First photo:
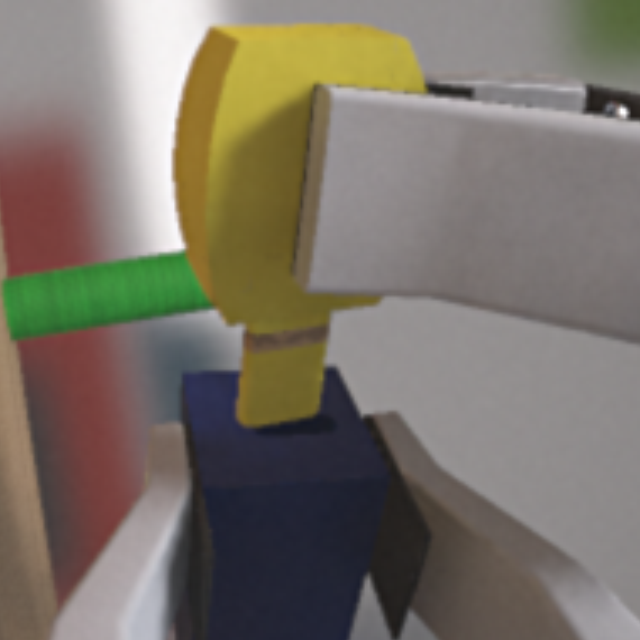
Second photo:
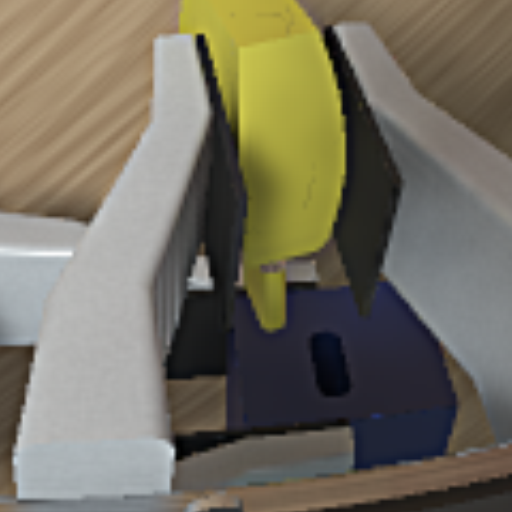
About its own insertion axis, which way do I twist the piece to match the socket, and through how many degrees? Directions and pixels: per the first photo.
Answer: Clockwise, through 11 degrees.

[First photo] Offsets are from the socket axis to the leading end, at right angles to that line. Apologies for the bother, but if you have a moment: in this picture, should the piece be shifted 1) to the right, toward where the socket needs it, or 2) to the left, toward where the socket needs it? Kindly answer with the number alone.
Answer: 1

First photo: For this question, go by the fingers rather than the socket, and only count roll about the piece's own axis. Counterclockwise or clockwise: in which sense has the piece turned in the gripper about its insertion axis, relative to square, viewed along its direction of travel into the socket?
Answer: Counterclockwise

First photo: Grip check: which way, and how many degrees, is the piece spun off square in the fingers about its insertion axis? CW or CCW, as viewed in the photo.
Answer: CCW 7°

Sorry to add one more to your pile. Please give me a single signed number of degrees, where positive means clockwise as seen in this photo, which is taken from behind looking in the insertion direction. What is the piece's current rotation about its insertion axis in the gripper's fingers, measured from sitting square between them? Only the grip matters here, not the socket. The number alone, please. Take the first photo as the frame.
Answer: -7

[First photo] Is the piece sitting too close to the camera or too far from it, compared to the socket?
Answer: Too close

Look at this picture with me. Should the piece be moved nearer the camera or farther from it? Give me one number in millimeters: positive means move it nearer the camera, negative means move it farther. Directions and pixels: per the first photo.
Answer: -11.9 mm

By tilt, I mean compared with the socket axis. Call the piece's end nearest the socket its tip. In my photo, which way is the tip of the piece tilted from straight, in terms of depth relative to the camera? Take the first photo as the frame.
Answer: Away from the camera
